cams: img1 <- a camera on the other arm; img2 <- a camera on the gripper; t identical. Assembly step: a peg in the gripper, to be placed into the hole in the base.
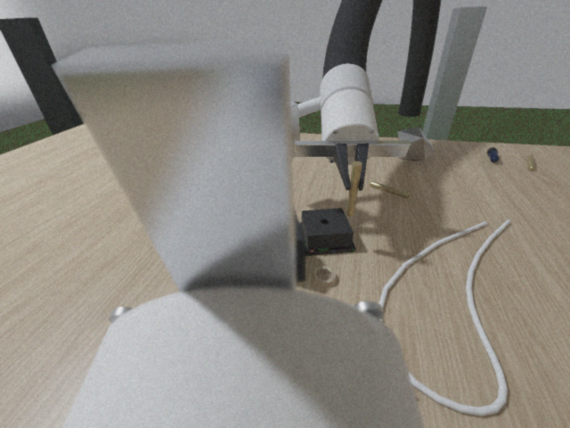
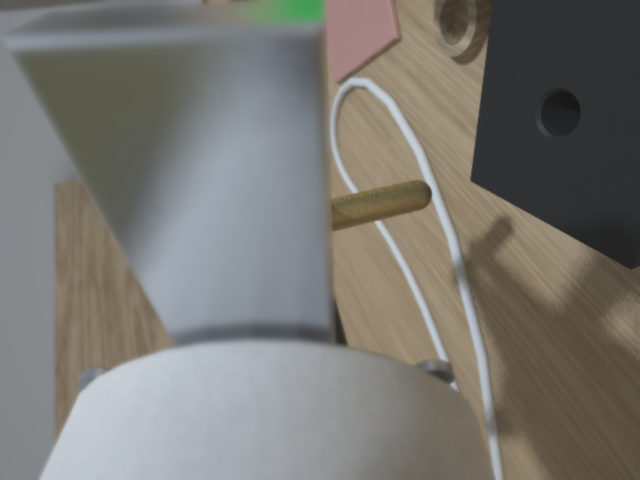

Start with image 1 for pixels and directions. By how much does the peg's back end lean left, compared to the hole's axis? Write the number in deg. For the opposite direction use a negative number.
-1

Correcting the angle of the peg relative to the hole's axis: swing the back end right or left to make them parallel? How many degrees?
Left, 1°

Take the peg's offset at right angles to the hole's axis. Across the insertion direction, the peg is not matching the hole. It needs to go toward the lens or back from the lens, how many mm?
Back from the lens, 10.3 mm.

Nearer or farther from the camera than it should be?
nearer

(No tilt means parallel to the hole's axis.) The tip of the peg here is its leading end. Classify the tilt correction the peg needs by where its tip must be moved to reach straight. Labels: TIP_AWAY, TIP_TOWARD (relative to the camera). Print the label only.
TIP_TOWARD

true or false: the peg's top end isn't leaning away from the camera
true

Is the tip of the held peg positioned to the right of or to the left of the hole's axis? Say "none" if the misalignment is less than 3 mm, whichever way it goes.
Right

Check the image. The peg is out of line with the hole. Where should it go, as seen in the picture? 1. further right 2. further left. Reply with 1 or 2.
2

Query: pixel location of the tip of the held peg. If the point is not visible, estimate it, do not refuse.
(349, 215)

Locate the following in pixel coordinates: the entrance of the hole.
(325, 221)

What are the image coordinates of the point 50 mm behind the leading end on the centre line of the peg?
(356, 171)

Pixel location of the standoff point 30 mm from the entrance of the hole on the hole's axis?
(326, 197)

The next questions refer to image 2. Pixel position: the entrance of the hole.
(557, 114)

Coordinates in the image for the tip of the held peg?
(429, 191)

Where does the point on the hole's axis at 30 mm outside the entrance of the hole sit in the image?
(433, 149)

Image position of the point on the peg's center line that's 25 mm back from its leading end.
(338, 213)

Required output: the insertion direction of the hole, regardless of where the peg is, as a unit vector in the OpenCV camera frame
[0.92, -0.30, 0.25]

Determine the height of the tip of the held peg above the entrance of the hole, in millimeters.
17.6 mm

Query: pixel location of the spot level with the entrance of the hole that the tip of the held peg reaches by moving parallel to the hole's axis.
(485, 174)

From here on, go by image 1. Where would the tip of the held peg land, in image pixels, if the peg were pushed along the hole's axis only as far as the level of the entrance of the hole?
(348, 229)

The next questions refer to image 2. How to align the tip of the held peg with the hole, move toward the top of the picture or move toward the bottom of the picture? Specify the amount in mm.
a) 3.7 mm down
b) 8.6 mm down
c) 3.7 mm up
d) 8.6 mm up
d

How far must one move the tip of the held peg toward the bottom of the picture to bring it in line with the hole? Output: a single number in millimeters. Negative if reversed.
-8.6
